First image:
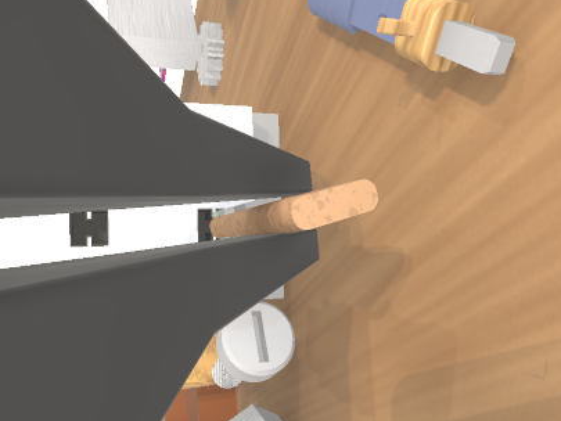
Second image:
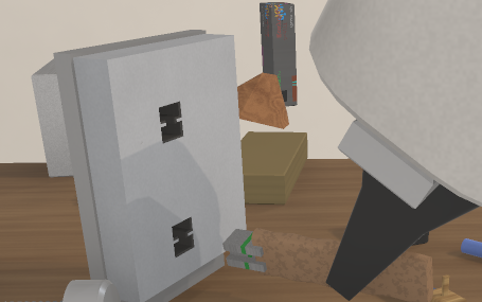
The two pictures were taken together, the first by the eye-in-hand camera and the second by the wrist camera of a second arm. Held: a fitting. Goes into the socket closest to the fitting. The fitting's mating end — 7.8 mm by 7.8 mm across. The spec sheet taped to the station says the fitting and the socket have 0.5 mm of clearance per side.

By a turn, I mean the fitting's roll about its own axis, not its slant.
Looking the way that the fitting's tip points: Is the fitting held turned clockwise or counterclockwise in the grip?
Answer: counterclockwise
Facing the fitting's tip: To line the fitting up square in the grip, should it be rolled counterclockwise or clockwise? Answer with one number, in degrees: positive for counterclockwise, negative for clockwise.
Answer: 9
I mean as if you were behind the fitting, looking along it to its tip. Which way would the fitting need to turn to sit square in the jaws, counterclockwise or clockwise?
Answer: clockwise
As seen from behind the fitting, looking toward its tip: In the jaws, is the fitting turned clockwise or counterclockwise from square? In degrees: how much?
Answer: 9 degrees counterclockwise
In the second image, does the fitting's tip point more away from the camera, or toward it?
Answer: away
